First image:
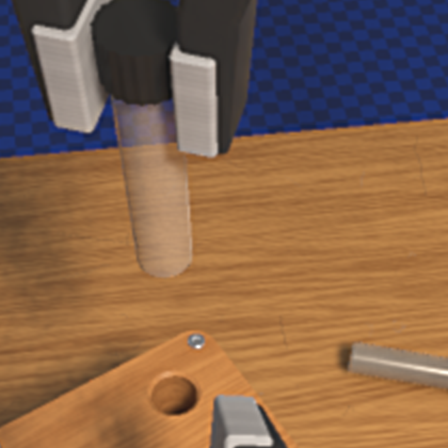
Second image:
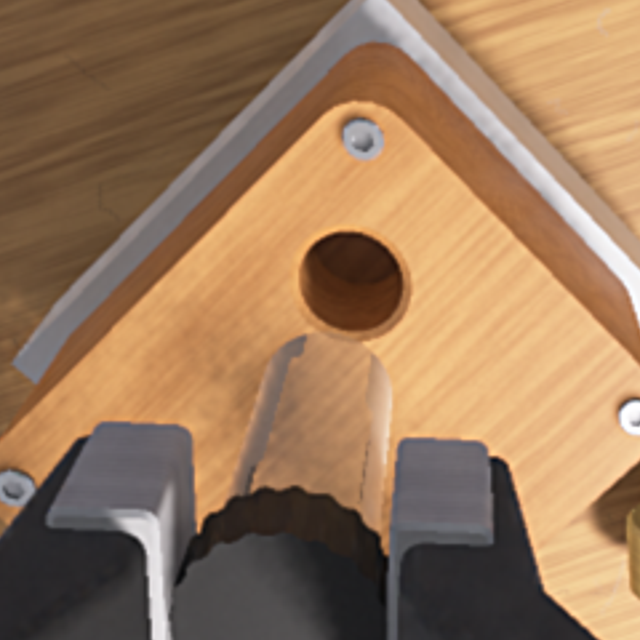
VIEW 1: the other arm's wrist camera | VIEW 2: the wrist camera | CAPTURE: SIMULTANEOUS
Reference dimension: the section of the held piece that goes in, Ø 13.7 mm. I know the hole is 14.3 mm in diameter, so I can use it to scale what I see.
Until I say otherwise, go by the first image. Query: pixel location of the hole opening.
(174, 393)
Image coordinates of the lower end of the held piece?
(164, 258)
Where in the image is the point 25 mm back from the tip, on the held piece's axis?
(155, 177)
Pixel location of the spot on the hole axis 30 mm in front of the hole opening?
(166, 333)
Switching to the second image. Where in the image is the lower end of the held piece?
(328, 390)
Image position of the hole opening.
(350, 284)
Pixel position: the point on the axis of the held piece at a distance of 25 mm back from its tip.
(311, 473)
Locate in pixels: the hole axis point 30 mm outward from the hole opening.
(338, 349)
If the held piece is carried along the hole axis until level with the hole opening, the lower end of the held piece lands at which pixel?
(354, 260)
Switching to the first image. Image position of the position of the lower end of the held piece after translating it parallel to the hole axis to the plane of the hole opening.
(178, 384)
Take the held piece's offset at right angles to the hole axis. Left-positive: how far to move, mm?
2 mm
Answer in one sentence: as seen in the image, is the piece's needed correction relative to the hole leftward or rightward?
Its needed correction is leftward.
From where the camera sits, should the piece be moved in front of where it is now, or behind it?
in front
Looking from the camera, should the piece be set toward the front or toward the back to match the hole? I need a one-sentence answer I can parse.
It should be set toward the front.
